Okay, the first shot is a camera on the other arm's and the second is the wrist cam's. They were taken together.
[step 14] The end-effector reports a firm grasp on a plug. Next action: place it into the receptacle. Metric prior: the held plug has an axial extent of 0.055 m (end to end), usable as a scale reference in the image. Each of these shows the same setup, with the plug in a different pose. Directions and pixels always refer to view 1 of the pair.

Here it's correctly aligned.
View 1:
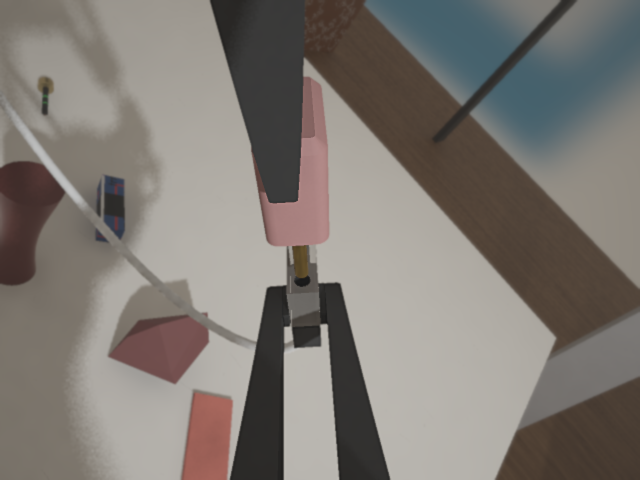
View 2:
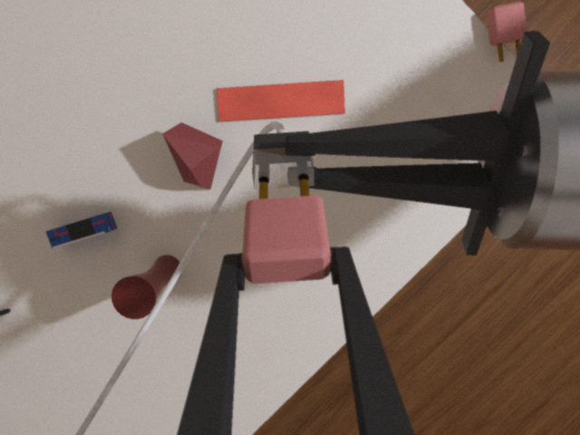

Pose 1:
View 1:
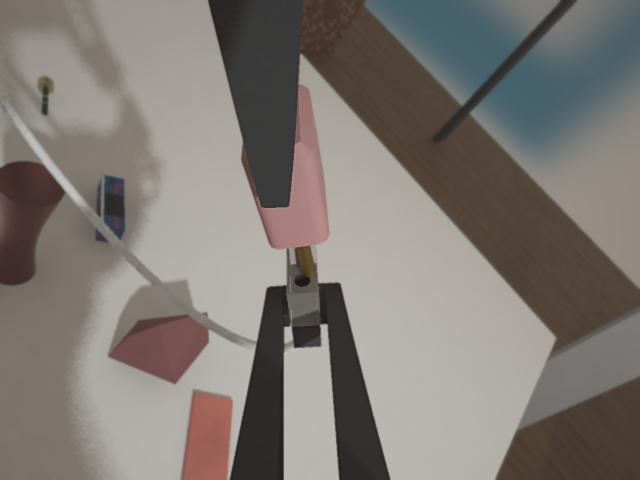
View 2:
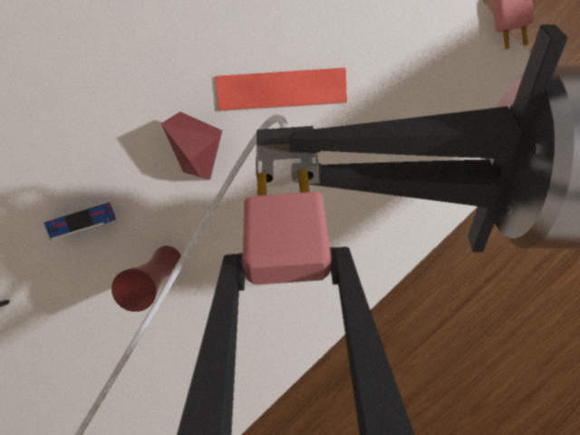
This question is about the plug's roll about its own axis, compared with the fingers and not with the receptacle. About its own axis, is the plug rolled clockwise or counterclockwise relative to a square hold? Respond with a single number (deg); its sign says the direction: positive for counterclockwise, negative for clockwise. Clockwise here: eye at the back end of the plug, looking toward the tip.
0

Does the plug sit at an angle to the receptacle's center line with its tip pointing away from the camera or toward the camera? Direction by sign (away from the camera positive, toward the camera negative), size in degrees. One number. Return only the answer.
0

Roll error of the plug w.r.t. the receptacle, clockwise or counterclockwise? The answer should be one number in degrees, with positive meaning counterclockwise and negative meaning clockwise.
0

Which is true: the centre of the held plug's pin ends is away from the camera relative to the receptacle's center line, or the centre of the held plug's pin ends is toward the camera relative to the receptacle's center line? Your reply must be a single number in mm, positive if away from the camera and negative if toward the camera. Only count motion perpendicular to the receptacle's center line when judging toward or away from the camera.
+2.4

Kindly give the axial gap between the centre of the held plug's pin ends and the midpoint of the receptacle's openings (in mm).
0.4 mm
